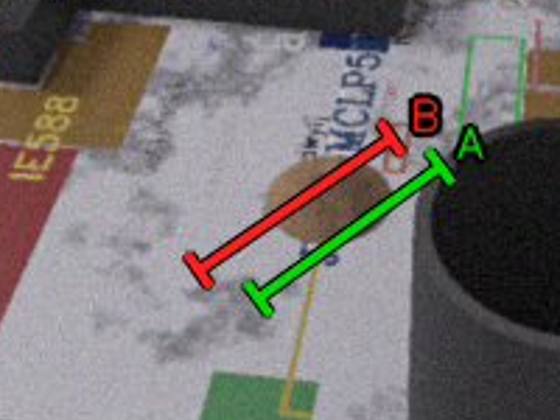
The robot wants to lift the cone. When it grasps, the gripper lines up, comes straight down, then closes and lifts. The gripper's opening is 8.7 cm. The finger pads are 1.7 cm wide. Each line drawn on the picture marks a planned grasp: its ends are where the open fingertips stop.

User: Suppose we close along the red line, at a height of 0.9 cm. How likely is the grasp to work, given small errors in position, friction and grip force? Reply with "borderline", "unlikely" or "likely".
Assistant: unlikely
